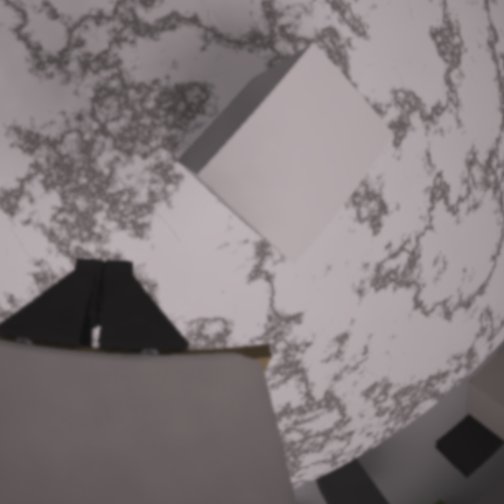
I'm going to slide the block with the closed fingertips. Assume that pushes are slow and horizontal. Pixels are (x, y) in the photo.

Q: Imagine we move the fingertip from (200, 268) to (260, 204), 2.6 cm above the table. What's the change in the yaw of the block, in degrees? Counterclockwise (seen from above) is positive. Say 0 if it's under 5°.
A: 20
